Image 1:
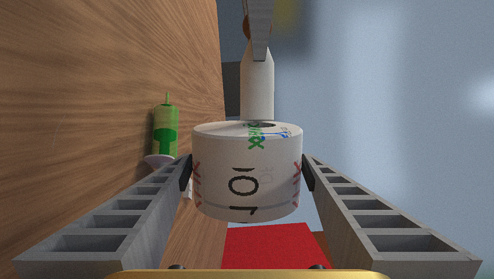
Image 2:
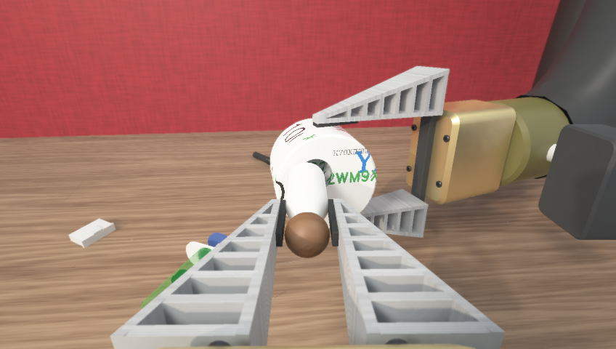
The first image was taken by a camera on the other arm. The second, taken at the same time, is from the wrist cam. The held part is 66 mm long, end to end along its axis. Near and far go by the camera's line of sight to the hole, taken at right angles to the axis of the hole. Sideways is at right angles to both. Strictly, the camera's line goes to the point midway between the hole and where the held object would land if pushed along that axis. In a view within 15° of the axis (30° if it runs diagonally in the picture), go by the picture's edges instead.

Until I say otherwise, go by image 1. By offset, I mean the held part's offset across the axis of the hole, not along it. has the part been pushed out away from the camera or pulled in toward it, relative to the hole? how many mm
pushed out away from the camera, 5.3 mm

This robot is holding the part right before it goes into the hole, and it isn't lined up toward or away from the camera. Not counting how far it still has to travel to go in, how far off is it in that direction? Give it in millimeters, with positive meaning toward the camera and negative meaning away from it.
-5.3 mm

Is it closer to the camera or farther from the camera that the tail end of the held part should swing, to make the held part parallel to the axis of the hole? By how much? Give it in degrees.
10° closer

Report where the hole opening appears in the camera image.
(258,124)

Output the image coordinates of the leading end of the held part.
(256,120)

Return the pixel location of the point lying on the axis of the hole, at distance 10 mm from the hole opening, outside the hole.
(258,107)

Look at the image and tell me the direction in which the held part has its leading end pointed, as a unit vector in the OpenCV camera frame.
[-0.01, 1.00, 0.02]

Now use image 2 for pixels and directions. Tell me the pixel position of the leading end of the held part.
(306,179)

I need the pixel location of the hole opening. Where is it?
(315,175)

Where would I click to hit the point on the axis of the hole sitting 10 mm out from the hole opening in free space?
(318,182)

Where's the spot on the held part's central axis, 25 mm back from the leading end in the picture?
(306,198)

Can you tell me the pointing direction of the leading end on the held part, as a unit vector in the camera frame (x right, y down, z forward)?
[-0.01, -0.38, 0.92]

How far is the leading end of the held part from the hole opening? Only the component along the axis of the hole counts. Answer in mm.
1.9 mm

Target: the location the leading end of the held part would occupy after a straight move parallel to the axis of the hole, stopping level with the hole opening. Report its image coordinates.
(306,177)

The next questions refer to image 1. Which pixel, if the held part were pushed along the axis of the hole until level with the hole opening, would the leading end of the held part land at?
(256,123)
